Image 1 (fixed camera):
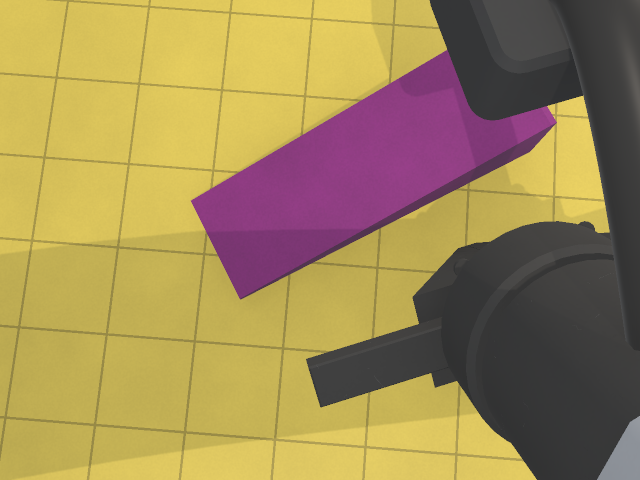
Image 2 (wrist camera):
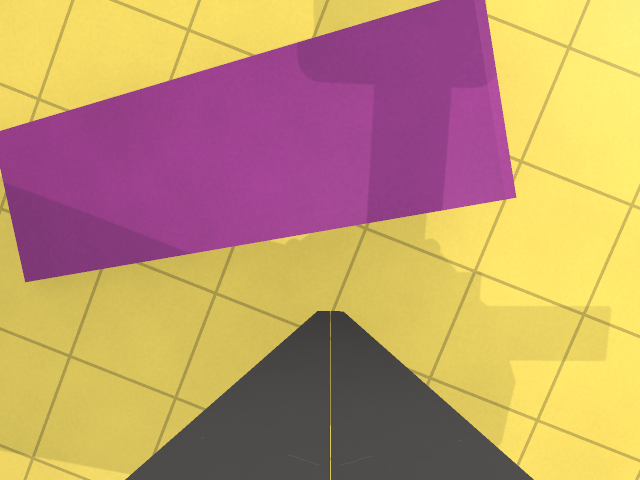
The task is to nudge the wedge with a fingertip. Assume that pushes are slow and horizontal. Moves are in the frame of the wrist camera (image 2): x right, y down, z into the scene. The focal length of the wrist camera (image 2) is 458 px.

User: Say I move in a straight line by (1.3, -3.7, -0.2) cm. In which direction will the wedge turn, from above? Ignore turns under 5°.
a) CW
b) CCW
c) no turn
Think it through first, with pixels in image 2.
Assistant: The push goes from (330, 319) to (383, 171).
In image 2, it goes mostly up.
The center of mass is at (288, 151).
The push's line passes right of the center of mass.
Pushing up, right of the center of mass, turns it counterclockwise.
Answer: b
